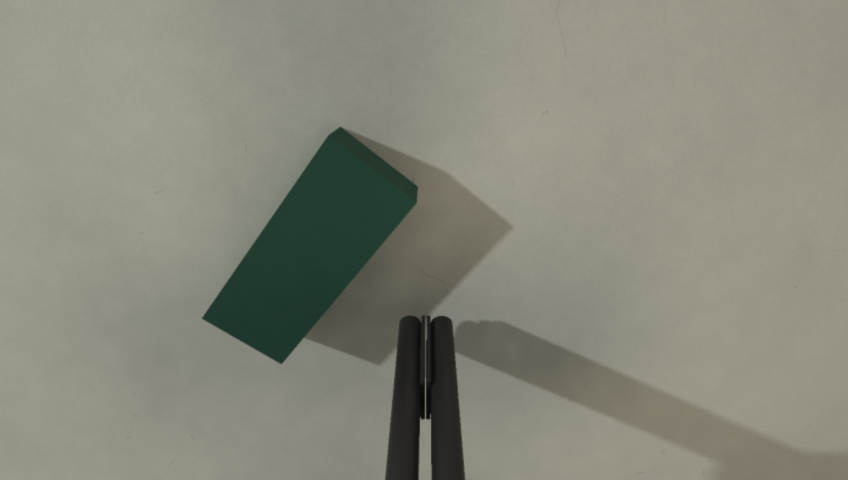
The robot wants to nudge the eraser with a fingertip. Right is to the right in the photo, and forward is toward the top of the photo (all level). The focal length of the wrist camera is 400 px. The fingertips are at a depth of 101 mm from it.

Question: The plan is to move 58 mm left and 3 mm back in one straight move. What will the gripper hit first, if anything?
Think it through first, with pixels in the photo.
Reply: Path of the gripper's tip: (425, 333) to (200, 341)
Height above the table: 7 mm to 7 mm
After 22 mm, a finger hits the eraser at (311, 322).
Answer: The eraser

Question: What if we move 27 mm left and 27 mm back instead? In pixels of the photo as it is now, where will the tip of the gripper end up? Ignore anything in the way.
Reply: (330, 411)

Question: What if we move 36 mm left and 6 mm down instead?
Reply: (290, 318)

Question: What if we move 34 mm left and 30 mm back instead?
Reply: (305, 419)

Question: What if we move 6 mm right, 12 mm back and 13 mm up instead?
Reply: (450, 409)
